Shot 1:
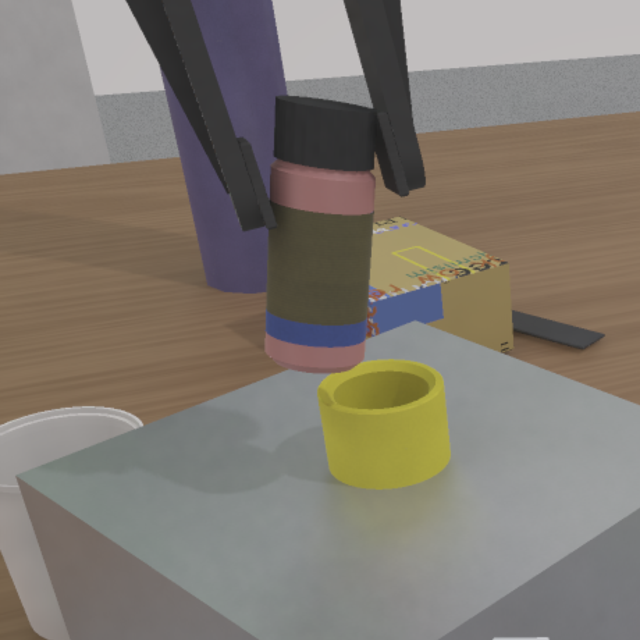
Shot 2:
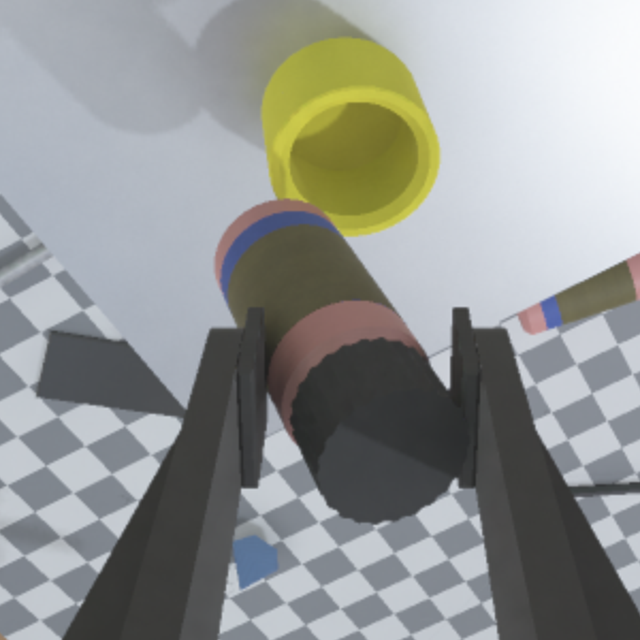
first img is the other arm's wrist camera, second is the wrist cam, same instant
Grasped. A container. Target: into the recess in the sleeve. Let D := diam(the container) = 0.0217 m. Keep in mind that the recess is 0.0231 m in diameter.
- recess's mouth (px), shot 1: (380, 384)
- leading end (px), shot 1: (314, 361)
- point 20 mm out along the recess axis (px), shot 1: (370, 308)
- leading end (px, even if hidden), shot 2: (274, 252)
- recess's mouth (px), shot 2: (355, 165)
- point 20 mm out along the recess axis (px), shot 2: (372, 227)
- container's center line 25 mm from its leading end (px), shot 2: (319, 328)
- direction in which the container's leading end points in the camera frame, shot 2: [-0.33, -0.41, 0.85]
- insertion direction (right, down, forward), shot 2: [-0.14, -0.52, 0.84]
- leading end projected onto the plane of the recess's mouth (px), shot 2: (269, 213)
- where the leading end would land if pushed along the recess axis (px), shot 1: (322, 410)
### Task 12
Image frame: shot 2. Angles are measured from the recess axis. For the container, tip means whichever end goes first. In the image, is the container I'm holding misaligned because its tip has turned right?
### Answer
No
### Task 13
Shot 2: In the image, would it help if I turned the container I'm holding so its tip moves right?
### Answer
Yes
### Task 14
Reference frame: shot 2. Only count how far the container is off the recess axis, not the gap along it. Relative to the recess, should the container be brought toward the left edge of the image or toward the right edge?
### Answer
It should be brought toward the right edge.
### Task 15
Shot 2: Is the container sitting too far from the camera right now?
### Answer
Yes
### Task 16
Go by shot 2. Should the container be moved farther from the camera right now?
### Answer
No
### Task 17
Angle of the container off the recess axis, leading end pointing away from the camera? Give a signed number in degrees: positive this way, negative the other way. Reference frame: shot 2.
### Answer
4
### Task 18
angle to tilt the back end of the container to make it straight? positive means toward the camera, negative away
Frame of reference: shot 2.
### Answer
-4°
